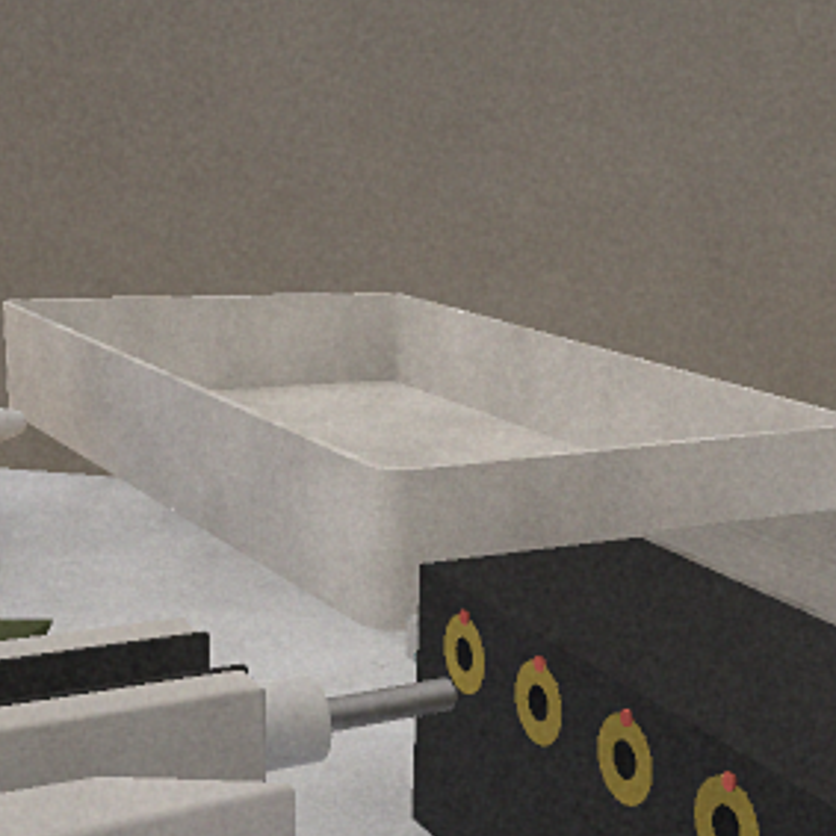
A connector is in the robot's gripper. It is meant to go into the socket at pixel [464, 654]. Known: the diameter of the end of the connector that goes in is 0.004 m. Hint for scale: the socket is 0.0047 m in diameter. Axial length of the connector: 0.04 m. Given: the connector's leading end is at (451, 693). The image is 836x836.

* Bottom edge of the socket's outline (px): (467, 671)
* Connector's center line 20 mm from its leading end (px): (296, 720)
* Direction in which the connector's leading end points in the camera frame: [0.82, -0.12, 0.56]
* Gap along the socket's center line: 10 mm
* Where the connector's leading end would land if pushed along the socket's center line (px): (523, 680)

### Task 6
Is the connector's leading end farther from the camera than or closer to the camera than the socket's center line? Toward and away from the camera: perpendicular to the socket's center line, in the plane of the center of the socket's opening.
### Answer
Closer

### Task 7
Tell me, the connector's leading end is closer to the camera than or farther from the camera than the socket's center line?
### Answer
Closer

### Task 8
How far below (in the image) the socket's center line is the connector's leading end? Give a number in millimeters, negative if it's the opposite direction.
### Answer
5

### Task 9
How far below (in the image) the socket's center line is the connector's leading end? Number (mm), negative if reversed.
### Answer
5

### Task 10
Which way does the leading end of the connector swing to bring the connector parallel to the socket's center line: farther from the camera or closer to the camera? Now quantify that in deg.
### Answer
0°
